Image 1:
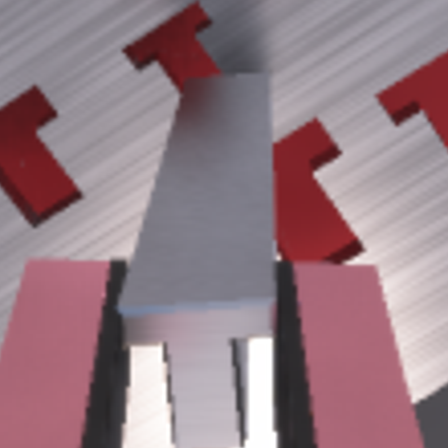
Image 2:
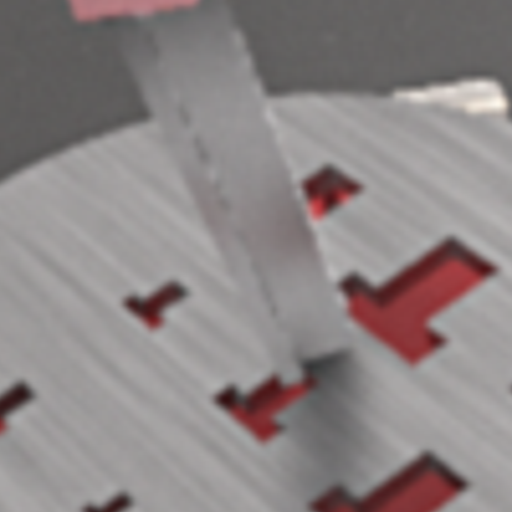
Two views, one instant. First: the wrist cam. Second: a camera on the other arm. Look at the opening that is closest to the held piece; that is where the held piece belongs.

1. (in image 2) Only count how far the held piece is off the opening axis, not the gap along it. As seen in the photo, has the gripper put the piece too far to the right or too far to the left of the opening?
It has put it too far to the right.

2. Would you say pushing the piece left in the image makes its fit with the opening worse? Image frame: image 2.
No

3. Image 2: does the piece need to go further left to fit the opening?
yes

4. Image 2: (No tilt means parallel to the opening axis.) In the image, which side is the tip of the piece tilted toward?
Right

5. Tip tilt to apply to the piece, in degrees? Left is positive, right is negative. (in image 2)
+7°

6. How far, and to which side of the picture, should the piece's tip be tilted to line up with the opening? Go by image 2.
7° to the left

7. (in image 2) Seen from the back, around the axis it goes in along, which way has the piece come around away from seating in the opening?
Clockwise

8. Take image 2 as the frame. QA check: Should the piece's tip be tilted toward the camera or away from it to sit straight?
The tip should be tilted 2° toward the camera.

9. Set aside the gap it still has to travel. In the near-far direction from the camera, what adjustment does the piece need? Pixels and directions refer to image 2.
Move it nearer the camera.

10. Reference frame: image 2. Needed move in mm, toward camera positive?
7.6 mm

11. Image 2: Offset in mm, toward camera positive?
-7.6 mm
